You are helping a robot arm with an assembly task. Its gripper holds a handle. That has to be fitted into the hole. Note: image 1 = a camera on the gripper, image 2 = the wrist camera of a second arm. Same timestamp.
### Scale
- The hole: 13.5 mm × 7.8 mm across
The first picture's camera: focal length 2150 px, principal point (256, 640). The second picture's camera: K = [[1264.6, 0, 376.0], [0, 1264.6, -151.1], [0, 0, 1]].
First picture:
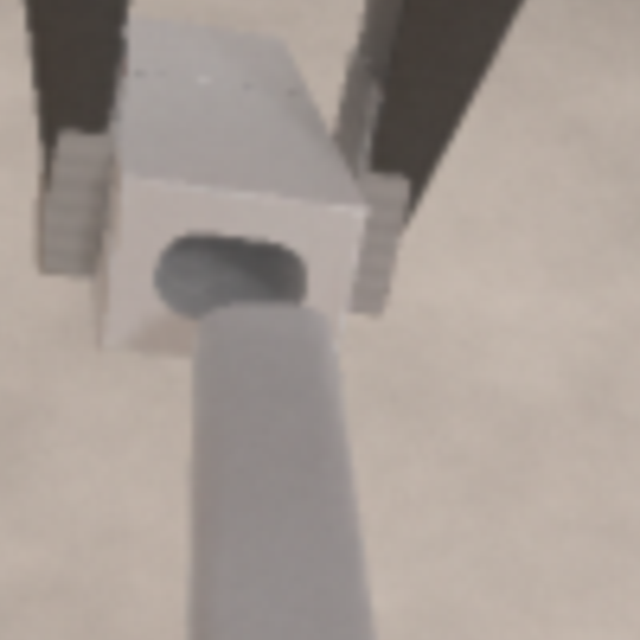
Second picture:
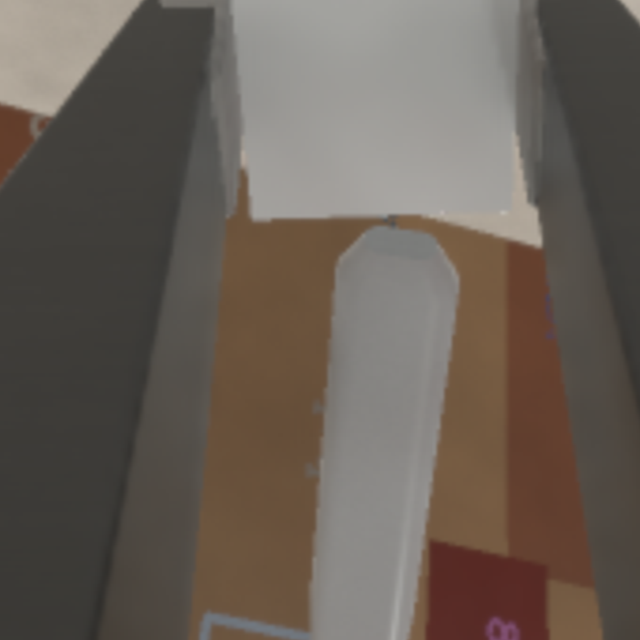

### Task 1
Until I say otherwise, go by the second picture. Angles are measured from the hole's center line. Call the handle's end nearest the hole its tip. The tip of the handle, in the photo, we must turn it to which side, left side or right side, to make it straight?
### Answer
left
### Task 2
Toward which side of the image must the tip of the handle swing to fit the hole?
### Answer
Left
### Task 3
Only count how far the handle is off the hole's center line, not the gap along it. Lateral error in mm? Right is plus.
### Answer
1.7 mm
